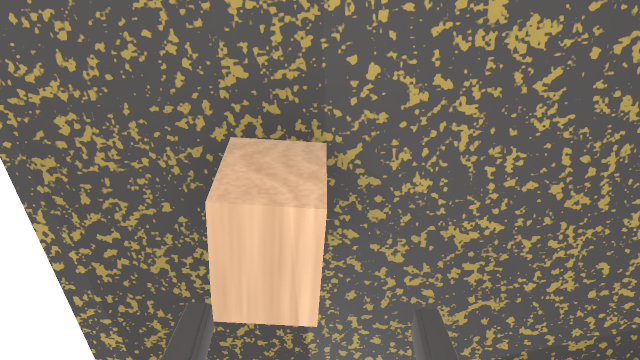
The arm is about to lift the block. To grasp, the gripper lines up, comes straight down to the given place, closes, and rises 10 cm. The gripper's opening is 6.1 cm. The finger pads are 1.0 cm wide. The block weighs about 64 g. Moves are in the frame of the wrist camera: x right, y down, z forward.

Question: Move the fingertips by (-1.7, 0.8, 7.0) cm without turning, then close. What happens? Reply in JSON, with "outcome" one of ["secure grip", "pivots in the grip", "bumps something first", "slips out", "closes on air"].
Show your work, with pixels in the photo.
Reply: Open fingertips: (209, 289) and (345, 293)
Their height above the table: 1.9 cm
Way in: clear.
Between the pads: nothing. They close 0.7 cm to the side of it.
Answer: {"outcome": "closes on air"}

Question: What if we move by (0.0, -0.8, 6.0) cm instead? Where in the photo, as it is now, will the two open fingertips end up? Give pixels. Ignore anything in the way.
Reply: (243, 258) and (386, 262)

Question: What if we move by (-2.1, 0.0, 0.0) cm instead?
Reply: (144, 315) and (344, 320)
